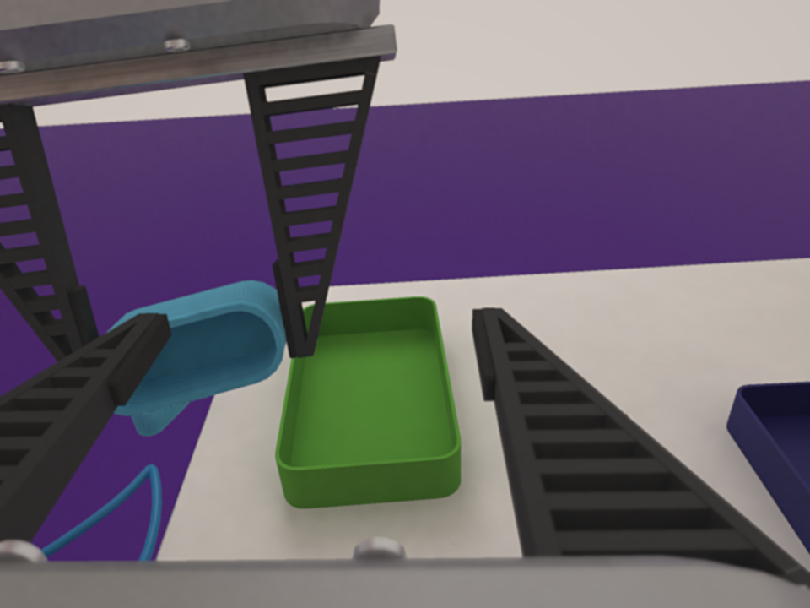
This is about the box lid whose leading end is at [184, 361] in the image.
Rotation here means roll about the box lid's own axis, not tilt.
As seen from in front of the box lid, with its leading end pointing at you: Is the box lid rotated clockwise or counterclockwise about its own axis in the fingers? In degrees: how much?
7° counterclockwise
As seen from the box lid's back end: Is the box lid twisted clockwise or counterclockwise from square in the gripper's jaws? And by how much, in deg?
7° clockwise
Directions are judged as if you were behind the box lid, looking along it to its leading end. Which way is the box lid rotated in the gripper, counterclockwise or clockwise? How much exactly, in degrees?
7° clockwise
